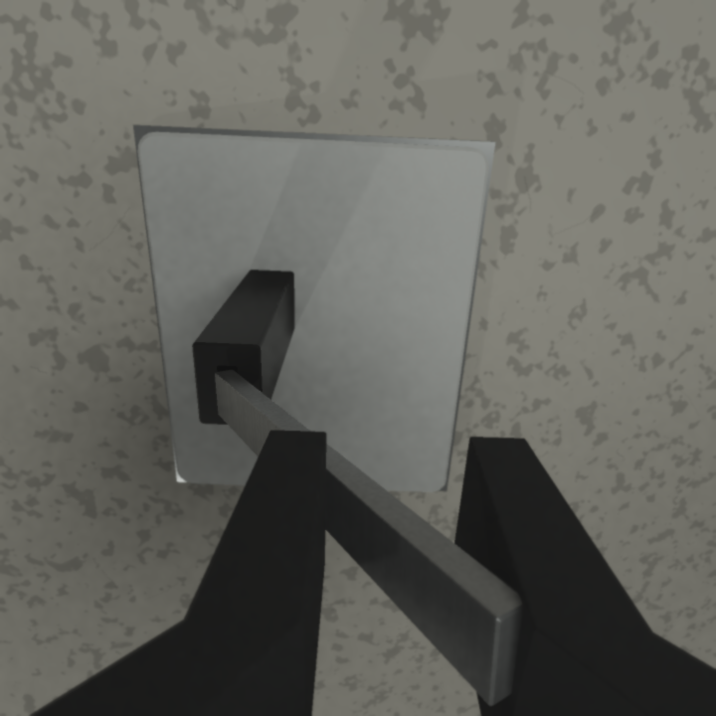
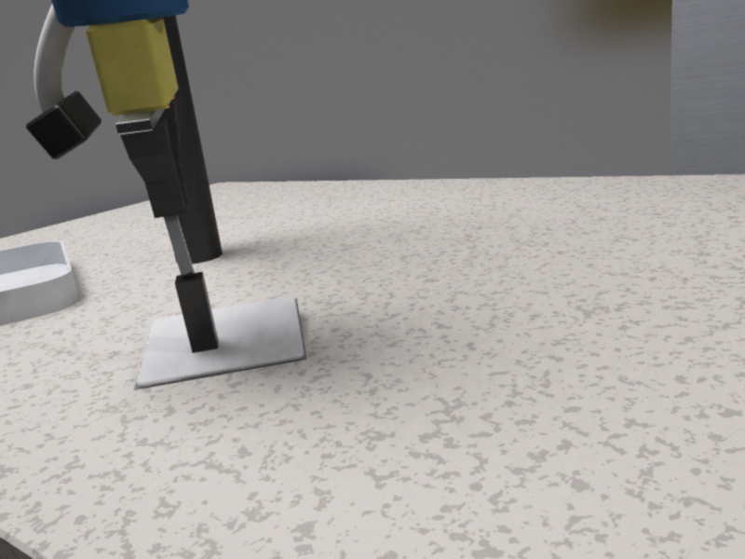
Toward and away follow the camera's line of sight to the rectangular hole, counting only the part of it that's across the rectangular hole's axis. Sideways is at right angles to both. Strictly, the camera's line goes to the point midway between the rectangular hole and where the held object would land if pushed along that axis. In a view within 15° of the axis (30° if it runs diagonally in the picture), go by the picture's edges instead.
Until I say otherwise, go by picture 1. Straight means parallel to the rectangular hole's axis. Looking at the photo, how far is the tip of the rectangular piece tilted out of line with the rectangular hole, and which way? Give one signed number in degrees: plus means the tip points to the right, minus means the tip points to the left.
-24°
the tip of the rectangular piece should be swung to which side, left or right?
right
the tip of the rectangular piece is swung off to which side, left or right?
left
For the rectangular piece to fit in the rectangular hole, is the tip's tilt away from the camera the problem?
Yes
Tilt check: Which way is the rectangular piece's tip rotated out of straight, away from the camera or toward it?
The tip is rotated 23° away from the camera.
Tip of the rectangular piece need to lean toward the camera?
Yes
